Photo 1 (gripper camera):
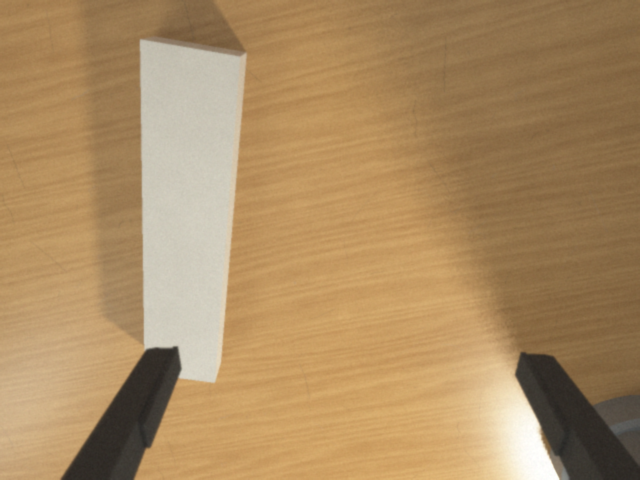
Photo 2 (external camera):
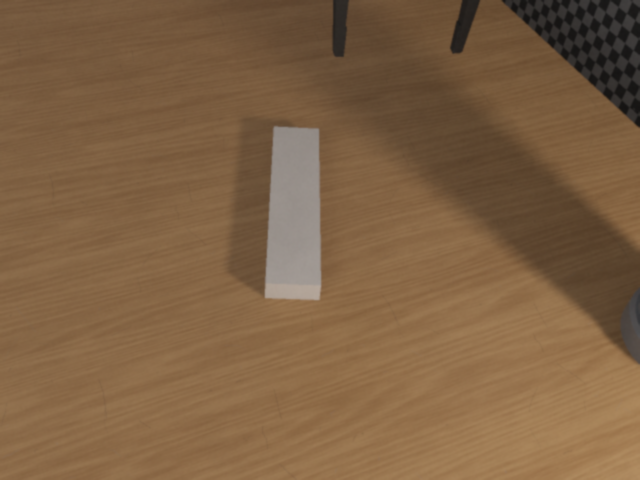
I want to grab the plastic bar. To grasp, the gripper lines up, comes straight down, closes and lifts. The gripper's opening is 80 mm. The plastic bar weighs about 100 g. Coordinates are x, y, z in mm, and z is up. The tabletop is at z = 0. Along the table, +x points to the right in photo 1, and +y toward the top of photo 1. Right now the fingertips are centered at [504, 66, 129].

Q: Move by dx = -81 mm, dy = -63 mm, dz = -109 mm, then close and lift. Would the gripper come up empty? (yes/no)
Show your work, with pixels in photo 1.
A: Open fingertips: [99, 305] and [256, 308]
Their height above the table: 19 mm
Way in: clear.
Between the pads: nothing. They close 2 mm short of it.
Answer: yes

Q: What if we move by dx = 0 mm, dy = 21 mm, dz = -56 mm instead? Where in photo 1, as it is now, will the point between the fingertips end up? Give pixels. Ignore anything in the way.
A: [343, 190]

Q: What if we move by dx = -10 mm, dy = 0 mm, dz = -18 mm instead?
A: [309, 313]

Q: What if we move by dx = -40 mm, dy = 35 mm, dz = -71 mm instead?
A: [224, 136]

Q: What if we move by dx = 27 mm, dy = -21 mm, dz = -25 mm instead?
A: [432, 359]

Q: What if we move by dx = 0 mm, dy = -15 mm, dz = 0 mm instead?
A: [346, 405]

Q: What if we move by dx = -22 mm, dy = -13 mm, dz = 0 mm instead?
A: [258, 398]

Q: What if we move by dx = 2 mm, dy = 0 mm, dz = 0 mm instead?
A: [358, 360]
